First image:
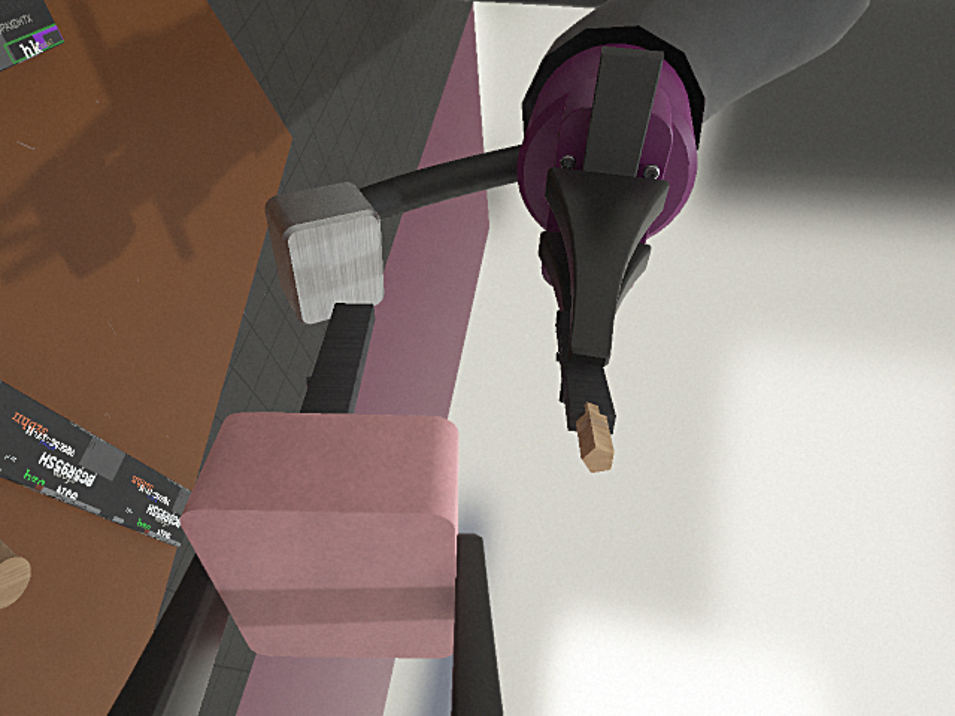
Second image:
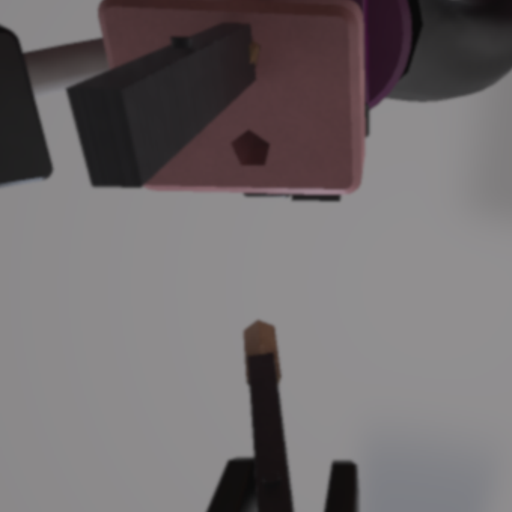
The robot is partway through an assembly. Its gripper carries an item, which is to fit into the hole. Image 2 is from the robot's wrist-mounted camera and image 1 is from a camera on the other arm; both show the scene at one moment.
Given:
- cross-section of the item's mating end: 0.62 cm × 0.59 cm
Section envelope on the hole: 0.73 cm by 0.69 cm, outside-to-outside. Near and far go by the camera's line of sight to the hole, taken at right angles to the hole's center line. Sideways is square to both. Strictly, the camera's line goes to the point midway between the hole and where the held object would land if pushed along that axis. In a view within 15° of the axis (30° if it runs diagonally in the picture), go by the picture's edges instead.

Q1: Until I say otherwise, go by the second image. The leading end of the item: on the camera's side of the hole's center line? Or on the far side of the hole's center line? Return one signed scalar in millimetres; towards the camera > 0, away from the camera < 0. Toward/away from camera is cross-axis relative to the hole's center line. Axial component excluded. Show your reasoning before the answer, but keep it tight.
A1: The second image: tip at x=259, y=331, hole at x=251, y=149
The first image: tip at x=598, y=460, hole at x=404, y=501
Let g be the gap along the axis, d the offset away from the second image's camera, and s the offset to the right in the second image
s ≈ 15.9 mm
In the second image it looks 29.1 mm out along the axis: 0.37 g + 0.91 d - 0.17 s = 29.1
In the first image it looks 10.3 mm out along the axis: 0.83 g + 0.32 d - 0.46 s = 10.3
Solving: g = 9.2 mm, d = 31.2 mm
So: -31.2

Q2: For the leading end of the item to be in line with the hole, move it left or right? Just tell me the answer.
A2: Left

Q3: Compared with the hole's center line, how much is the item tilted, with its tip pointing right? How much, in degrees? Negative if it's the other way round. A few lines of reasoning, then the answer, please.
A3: Tip at x=259, y=331
30 mm back along its center line: x=270, y=444
If it were straight, that would be at x=221, y=438
The difference has a component of 47.0 px right
At about 6.29 px/mm, that's 47.0 / 6.29 = 7.5 mm
Its back end leans asin(7.5 / 30) = 14° that way, so its tip points left
So: -14
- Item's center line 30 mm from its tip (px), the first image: x=583, y=381
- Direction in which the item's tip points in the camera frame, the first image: [-0.07, 0.45, -0.89]
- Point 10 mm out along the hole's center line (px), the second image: x=238, y=166
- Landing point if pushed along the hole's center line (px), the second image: x=268, y=307
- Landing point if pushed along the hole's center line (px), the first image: x=607, y=503

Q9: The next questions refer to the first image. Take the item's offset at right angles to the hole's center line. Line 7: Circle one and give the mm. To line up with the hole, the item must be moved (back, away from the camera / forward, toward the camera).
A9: Forward, toward the camera, 2.7 mm

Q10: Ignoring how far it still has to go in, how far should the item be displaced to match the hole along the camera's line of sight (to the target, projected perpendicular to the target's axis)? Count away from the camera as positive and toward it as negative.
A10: -2.7 mm
